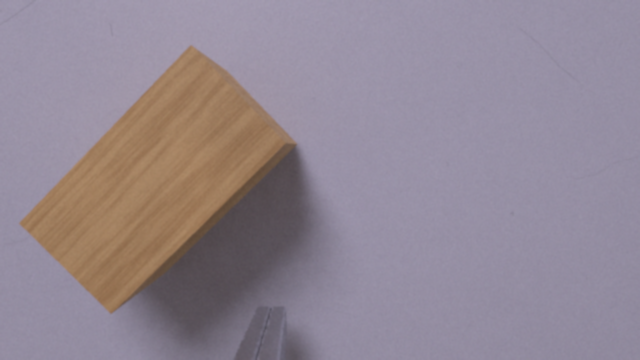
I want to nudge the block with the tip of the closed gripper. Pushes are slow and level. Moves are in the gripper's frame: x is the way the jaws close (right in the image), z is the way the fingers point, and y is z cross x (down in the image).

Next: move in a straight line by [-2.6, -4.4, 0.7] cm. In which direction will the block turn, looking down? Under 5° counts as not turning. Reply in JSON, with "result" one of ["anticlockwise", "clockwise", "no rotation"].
{"result": "no rotation"}
